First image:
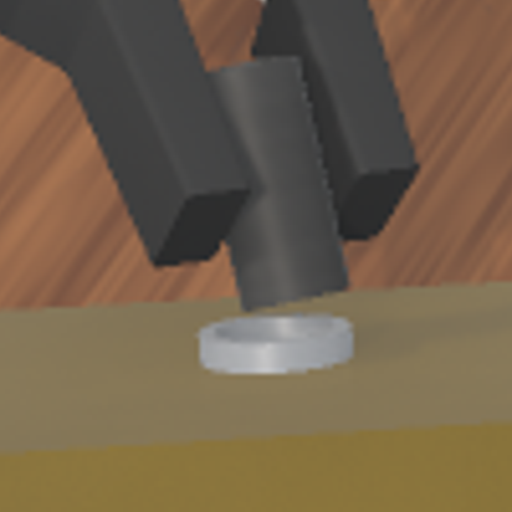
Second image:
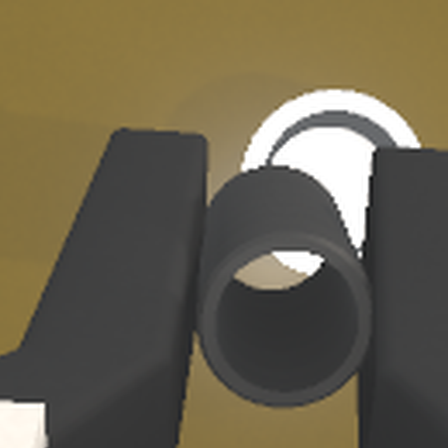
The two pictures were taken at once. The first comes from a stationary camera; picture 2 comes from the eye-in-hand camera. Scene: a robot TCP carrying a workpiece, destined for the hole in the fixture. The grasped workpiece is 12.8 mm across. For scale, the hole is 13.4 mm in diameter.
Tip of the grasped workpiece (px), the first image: (297, 301)
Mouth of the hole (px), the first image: (274, 328)
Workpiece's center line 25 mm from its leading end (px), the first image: (245, 81)
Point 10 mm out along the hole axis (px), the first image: (267, 239)
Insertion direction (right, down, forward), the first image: [0.03, 0.93, 0.37]
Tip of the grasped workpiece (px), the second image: (272, 234)
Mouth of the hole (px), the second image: (335, 182)
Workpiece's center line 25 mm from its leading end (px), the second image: (286, 315)
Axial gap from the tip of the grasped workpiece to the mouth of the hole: 1.7 mm
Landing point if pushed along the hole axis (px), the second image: (273, 234)
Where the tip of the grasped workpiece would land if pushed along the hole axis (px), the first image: (298, 315)

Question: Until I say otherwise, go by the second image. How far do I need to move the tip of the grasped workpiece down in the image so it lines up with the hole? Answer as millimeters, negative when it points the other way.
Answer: -4.7

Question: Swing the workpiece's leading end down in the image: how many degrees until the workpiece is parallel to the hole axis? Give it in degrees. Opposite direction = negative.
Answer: 13

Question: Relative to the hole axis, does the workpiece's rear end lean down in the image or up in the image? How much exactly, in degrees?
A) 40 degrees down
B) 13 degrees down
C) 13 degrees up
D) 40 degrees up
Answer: B

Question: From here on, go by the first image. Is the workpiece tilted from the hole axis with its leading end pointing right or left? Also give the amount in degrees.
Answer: Right, 9 degrees

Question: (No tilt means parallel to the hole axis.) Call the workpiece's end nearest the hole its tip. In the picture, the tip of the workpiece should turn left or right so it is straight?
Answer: left

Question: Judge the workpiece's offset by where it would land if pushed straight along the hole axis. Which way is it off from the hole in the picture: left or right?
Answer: Right

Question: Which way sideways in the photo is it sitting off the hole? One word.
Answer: right
